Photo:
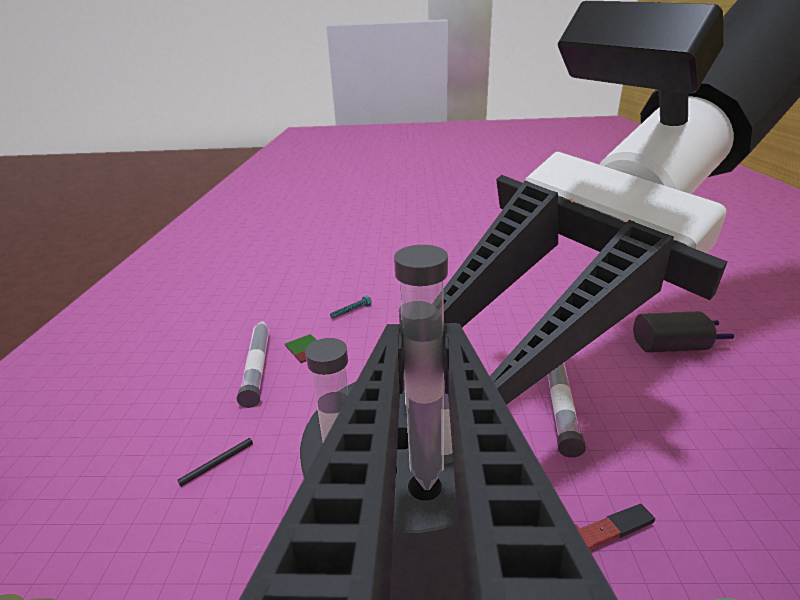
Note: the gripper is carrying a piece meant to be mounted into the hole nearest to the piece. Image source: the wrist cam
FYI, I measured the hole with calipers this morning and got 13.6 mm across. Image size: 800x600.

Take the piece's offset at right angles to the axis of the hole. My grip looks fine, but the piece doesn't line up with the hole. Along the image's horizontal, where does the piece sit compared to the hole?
To the right of it.

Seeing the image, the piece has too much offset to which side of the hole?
The right

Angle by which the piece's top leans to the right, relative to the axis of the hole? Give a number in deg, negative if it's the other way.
-1

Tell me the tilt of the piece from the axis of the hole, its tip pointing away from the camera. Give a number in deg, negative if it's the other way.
1

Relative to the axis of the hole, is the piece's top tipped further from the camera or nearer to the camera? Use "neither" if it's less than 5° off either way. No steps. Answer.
neither
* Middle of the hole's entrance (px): [424, 486]
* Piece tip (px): [427, 486]
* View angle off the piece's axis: 38°
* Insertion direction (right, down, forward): [0.04, 0.87, 0.49]
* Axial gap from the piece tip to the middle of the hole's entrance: 1.6 mm
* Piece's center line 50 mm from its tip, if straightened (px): [426, 388]
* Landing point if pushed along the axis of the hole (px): [427, 489]
